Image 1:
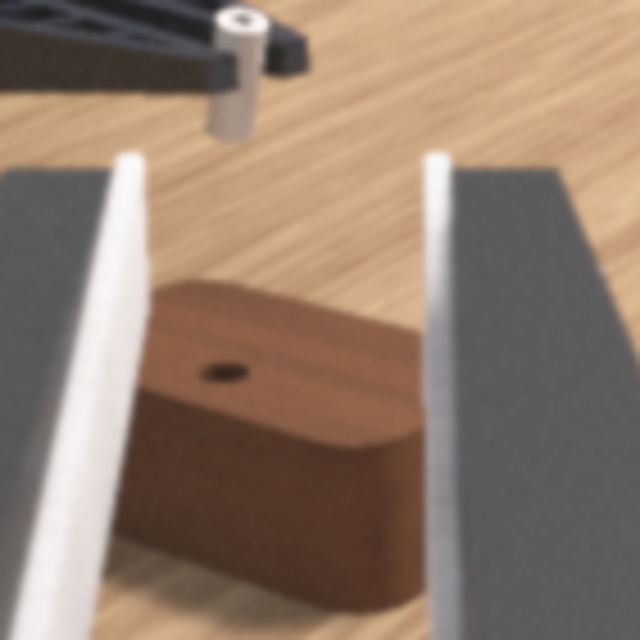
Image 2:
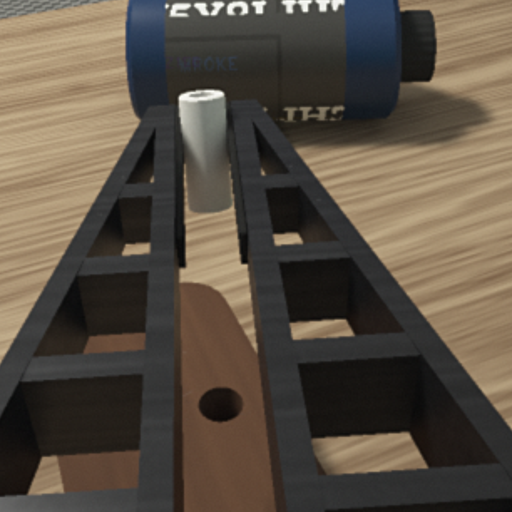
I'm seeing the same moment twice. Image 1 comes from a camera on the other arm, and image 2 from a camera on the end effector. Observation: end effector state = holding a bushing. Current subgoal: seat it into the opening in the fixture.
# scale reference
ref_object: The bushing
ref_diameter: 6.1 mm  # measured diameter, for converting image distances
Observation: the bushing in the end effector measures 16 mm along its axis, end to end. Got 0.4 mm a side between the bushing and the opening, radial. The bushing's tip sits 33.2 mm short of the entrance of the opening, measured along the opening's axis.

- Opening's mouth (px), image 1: x=223, y=373
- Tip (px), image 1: x=229, y=131
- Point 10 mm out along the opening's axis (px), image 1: x=221, y=298
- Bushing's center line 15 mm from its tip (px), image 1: x=242, y=24
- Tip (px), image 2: x=210, y=205
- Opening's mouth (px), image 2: x=220, y=404
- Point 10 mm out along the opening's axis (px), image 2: x=217, y=354
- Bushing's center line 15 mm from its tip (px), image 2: x=201, y=98
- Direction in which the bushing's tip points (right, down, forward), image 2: [0.08, 0.97, 0.22]
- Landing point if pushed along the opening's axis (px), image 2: x=221, y=384
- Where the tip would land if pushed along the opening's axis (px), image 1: x=237, y=383

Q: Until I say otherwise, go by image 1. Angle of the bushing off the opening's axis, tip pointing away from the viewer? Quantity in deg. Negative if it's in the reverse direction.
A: +11

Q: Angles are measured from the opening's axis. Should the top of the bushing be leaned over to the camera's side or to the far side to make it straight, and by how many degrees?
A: To the far side, 11 degrees.

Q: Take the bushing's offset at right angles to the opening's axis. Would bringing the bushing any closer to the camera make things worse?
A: Yes

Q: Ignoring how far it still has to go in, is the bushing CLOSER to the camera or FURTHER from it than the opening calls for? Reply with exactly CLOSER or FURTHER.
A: CLOSER

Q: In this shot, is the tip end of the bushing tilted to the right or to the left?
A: It's tilted to the left.

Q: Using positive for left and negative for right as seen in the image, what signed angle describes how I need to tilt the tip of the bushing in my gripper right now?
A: -8°

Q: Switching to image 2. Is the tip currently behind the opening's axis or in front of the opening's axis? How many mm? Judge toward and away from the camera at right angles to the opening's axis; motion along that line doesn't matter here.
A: Behind, 4 mm

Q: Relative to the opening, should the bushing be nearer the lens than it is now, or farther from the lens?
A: Nearer

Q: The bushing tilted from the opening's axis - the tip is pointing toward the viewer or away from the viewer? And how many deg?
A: Toward, 14°
